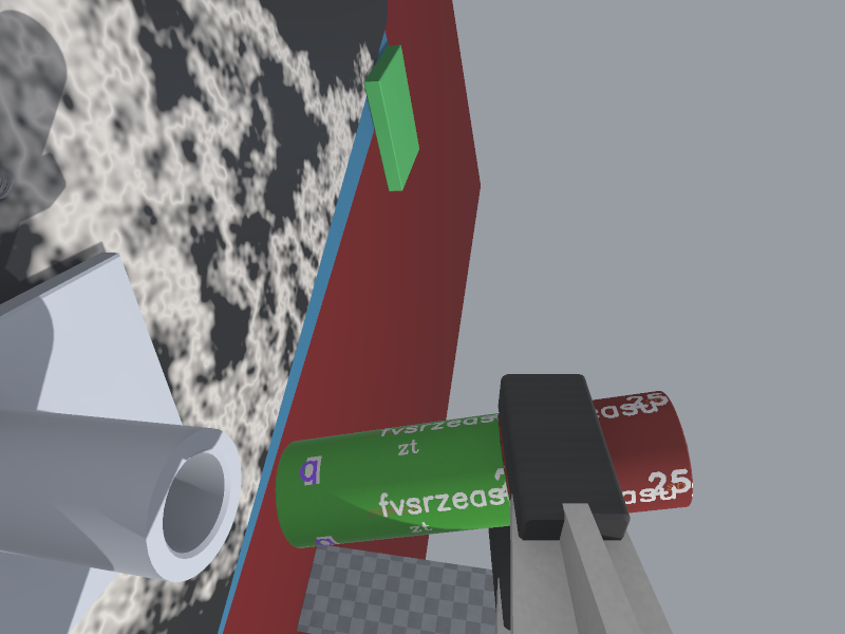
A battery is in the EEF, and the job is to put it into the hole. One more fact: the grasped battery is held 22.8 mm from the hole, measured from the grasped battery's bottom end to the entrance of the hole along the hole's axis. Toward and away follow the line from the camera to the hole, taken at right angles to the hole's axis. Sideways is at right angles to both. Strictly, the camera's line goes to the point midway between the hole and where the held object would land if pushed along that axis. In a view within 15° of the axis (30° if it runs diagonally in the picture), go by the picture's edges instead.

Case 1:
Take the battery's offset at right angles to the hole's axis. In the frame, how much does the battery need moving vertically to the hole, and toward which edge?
3.8 mm, toward the bottom edge
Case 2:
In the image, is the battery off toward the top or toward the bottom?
Top
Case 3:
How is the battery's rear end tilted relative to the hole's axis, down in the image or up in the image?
Up
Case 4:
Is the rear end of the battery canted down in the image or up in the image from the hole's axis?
Up
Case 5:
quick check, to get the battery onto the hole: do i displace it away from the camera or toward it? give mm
away from the camera, 5.7 mm
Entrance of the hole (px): (199, 502)
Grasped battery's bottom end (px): (297, 493)
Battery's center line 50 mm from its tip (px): (580, 458)
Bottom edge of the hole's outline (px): (186, 553)
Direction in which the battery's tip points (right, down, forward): [-0.97, 0.17, 0.15]
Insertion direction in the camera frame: [-0.97, -0.03, 0.24]
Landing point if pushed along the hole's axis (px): (187, 479)
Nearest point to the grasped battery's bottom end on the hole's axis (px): (306, 516)
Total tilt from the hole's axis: 12.5°
